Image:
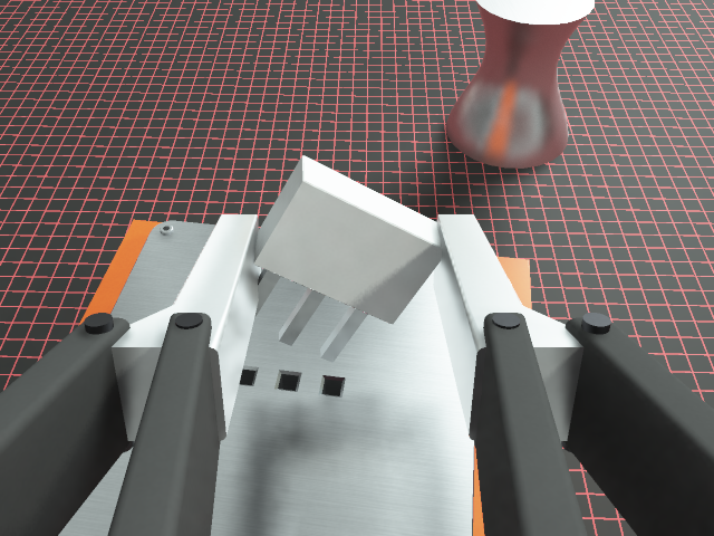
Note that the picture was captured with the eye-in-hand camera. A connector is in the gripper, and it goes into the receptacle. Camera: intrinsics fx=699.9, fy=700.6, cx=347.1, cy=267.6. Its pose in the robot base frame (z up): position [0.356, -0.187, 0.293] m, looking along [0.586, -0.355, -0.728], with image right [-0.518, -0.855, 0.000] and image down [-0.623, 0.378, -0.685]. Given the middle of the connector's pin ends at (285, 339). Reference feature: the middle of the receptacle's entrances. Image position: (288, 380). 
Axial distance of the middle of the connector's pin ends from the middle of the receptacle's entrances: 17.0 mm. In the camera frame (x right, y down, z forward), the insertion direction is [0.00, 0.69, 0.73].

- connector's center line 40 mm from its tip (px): (366, 216)
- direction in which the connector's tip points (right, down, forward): [-0.50, 0.74, 0.45]
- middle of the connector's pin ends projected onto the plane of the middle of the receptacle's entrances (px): (289, 377)
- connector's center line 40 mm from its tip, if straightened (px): (272, 223)

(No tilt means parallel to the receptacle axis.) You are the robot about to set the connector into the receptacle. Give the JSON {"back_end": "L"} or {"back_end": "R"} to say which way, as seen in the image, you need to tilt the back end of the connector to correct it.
{"back_end": "L"}

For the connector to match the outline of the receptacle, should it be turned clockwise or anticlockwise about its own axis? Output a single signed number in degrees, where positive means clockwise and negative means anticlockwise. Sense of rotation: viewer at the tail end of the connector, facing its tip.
8

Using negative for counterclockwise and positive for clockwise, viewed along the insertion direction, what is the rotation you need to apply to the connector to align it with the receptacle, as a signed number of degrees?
+8°

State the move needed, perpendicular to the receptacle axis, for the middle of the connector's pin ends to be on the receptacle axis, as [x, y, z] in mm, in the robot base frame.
[-0.8, 0.7, 0.0]

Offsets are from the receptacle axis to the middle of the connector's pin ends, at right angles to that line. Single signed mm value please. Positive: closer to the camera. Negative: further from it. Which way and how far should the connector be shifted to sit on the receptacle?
1

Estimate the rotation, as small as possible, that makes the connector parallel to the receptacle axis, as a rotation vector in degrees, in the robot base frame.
[-33, 4, 0]

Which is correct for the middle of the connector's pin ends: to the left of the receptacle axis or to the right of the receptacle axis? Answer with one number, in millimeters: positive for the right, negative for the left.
0

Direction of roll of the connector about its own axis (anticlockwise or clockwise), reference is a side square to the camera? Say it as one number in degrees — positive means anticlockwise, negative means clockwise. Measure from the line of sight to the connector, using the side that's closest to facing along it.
20

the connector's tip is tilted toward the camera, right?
yes

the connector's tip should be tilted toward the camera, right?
no
